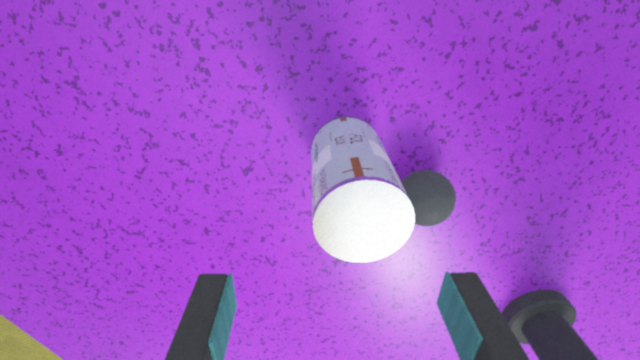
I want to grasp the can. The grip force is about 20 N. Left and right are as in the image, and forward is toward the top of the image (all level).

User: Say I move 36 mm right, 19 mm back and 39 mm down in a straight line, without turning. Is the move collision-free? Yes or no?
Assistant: Yes
